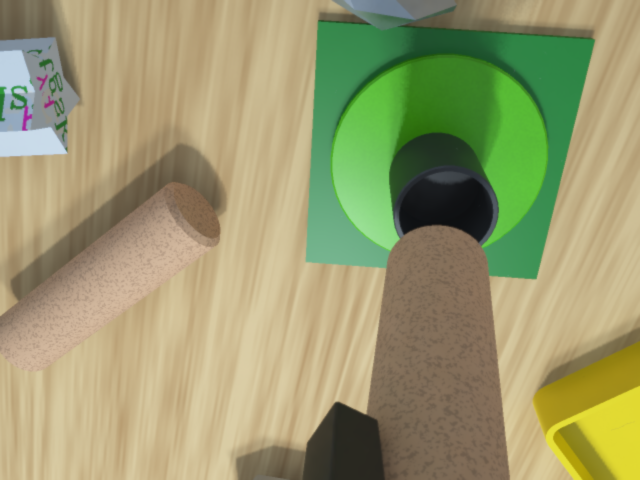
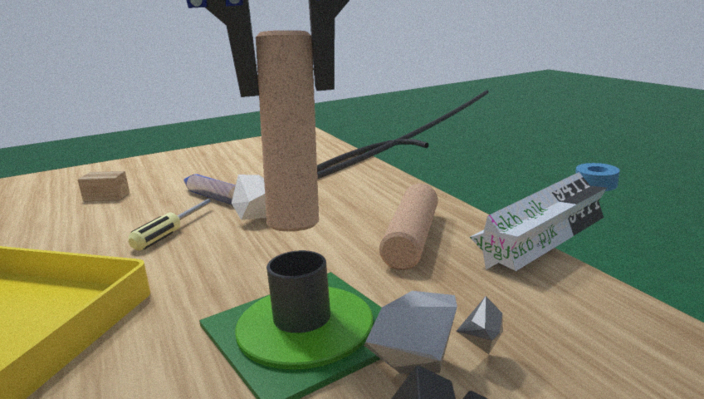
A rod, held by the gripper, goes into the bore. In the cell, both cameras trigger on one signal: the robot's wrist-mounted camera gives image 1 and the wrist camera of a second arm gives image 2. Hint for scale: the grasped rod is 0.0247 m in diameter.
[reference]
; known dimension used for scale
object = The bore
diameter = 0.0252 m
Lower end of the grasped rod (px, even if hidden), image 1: (436, 263)
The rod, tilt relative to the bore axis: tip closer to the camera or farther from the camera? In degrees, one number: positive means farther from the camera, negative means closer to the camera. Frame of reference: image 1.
-3
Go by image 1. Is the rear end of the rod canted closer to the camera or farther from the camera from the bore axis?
Farther
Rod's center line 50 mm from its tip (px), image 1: (434, 414)
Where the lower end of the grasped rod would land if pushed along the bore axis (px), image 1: (430, 234)
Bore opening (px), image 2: (296, 263)
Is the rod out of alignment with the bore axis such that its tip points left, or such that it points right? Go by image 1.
Right
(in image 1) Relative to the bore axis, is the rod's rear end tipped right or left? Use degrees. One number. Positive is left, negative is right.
+8
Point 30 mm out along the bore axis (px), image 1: (462, 270)
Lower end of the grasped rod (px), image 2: (293, 225)
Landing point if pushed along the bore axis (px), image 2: (296, 256)
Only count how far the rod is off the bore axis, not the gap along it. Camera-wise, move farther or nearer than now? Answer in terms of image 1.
Nearer
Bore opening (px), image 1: (445, 215)
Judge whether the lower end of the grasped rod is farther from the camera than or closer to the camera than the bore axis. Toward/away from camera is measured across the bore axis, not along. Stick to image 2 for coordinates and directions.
Farther
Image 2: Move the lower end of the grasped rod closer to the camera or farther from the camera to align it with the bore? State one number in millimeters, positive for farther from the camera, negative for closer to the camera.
-7.0
